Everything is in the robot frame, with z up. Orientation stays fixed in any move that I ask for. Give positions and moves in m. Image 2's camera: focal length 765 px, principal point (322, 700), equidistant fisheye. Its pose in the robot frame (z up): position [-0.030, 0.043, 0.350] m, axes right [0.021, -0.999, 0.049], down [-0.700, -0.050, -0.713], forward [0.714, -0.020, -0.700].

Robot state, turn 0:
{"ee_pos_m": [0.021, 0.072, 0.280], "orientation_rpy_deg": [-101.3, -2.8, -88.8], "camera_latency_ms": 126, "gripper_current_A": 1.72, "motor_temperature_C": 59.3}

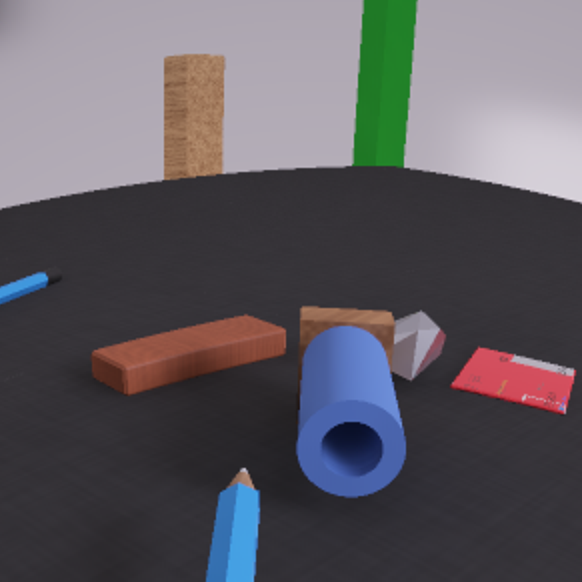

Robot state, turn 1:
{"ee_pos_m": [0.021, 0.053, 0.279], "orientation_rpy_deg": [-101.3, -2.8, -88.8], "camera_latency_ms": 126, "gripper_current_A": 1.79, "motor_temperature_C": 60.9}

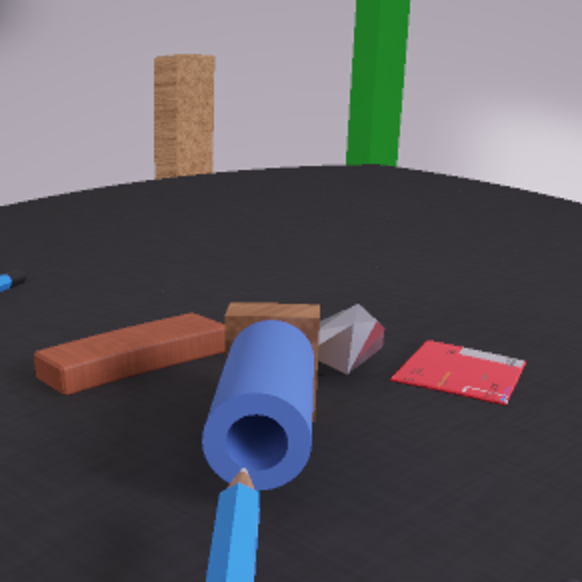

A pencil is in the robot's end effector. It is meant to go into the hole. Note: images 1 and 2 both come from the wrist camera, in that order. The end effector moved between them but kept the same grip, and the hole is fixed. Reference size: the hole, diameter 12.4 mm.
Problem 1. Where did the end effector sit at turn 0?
[0.021, 0.072, 0.280]
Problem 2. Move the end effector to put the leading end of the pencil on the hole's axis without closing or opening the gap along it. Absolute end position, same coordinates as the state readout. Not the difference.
[0.021, 0.051, 0.280]
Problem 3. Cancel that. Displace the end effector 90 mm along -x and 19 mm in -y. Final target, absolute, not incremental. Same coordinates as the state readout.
[-0.069, 0.034, 0.279]
